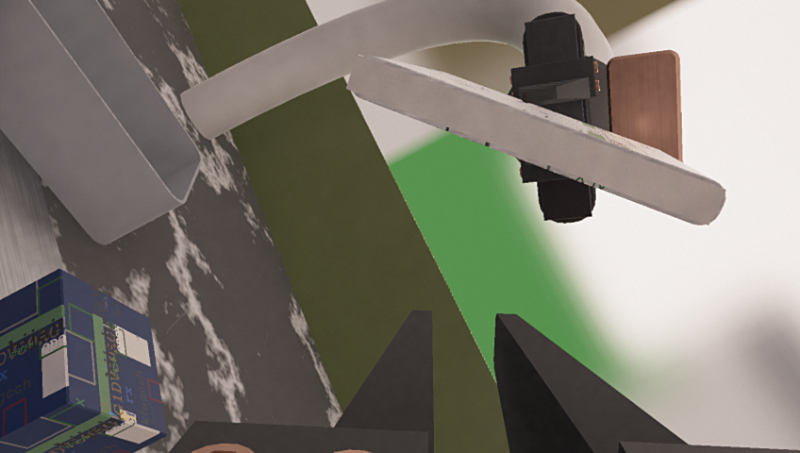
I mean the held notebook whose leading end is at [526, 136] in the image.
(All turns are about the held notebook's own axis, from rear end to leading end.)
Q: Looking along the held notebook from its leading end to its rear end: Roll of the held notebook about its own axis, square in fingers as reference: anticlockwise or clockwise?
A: Clockwise
